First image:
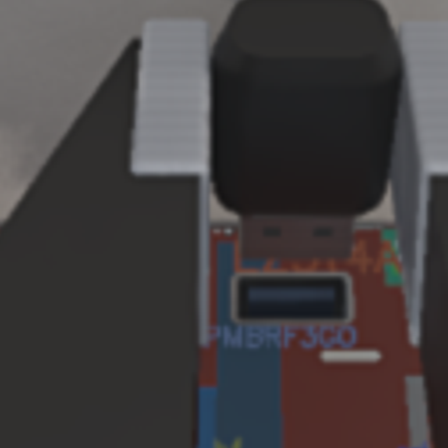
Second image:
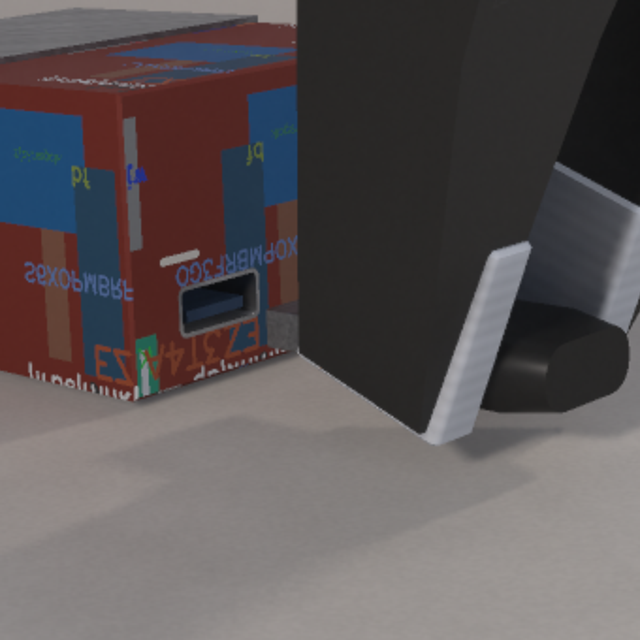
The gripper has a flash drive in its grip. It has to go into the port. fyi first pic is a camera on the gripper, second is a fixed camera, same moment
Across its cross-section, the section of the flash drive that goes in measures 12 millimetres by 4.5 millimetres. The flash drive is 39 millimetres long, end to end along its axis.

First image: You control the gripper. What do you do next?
It's lined up and straight, so push it straight in.
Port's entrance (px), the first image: (292, 298)
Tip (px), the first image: (294, 240)
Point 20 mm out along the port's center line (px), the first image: (298, 205)
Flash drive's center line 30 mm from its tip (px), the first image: (305, 79)
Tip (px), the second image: (300, 317)
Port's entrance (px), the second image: (219, 302)
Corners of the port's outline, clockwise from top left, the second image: (181, 291), (255, 271), (256, 312), (183, 334)
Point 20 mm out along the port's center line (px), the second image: (349, 325)
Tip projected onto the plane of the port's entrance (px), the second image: (220, 302)
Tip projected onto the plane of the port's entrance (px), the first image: (291, 297)
